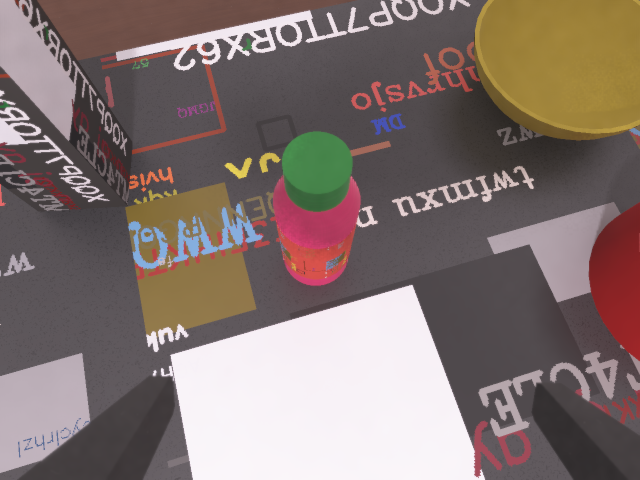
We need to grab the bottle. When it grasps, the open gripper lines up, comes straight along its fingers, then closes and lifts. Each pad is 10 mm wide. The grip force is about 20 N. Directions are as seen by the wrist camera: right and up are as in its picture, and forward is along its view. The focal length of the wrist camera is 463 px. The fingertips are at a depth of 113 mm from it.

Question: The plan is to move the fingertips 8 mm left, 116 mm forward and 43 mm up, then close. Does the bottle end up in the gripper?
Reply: Yes
